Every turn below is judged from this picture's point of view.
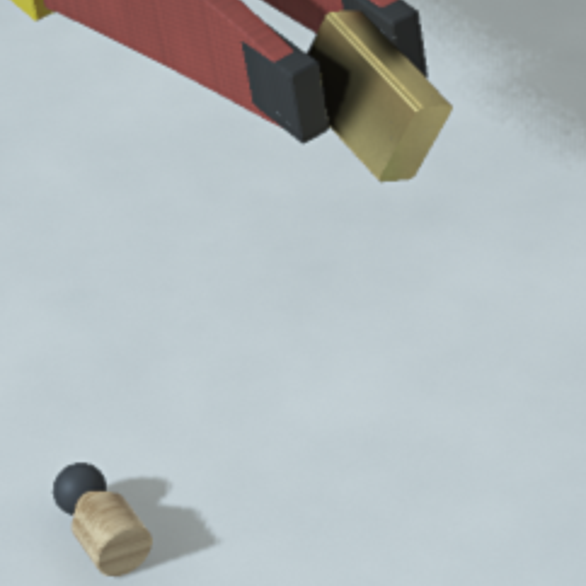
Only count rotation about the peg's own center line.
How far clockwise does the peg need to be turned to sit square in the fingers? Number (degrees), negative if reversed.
-30
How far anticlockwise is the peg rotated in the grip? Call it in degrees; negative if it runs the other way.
-30
